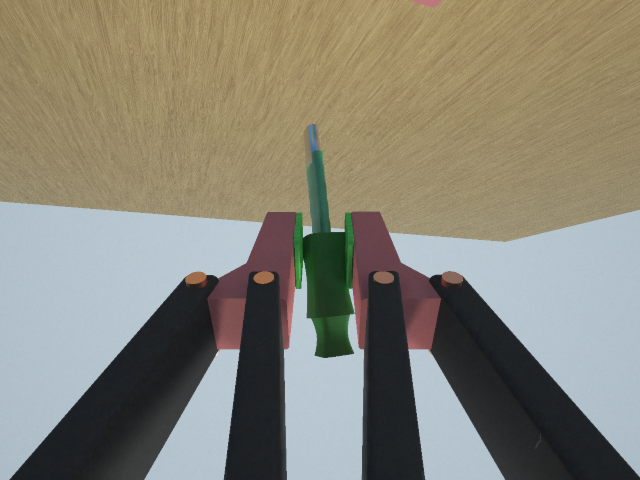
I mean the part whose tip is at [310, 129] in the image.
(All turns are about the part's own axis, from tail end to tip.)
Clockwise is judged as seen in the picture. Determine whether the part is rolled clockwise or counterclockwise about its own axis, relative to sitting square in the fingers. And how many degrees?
Clockwise, 19 degrees
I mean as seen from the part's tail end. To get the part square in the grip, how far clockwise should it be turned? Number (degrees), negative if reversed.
-19
